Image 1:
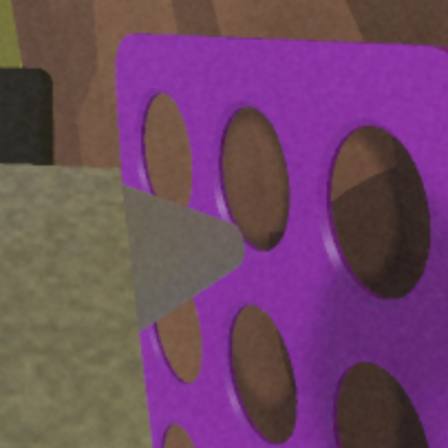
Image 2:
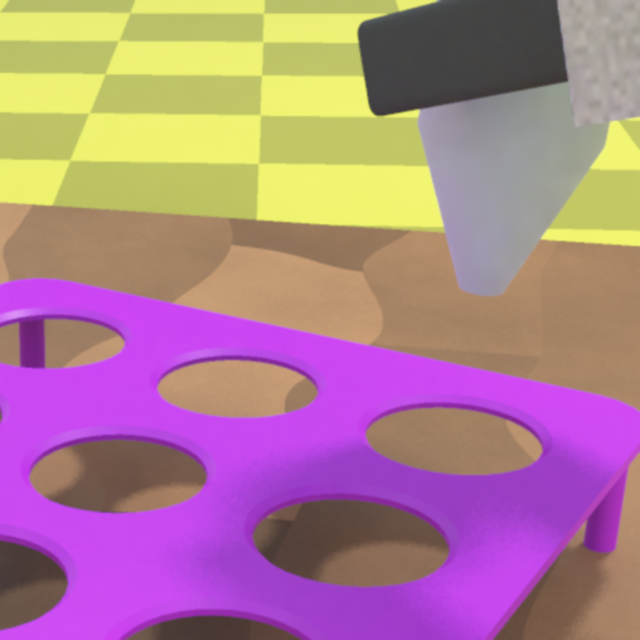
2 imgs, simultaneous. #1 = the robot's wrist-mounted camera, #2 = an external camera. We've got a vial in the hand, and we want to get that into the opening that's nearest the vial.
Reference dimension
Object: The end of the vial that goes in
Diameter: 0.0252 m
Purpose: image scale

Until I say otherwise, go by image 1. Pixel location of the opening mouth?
[369, 214]
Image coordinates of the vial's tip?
[232, 245]
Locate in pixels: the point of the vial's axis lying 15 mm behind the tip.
[136, 257]
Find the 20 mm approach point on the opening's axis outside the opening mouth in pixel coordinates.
[248, 233]
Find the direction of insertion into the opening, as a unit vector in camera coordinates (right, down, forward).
[0.95, -0.14, 0.28]
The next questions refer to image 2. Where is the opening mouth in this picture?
[453, 432]
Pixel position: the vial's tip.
[481, 288]
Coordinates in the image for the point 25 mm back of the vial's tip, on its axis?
[513, 116]
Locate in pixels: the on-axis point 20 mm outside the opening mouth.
[466, 308]
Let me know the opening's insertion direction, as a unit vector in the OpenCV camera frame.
[0.02, 0.90, 0.44]
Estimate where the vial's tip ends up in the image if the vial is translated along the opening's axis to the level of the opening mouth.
[465, 437]
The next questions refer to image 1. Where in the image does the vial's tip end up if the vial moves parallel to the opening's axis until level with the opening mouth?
[377, 221]
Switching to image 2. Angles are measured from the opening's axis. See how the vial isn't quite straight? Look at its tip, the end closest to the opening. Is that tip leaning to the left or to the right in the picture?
Left
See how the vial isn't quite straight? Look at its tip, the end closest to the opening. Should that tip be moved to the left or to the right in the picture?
Right
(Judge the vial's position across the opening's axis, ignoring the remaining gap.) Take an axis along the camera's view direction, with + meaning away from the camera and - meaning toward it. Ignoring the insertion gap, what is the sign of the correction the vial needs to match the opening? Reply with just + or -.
+
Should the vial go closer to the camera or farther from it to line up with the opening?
Farther
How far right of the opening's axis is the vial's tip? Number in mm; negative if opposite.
1.7
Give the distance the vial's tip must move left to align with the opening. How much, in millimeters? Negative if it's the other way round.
1.7
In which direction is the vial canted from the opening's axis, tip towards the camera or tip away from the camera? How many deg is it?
Towards, 2°
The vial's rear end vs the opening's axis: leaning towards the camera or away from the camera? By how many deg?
Away, 2°
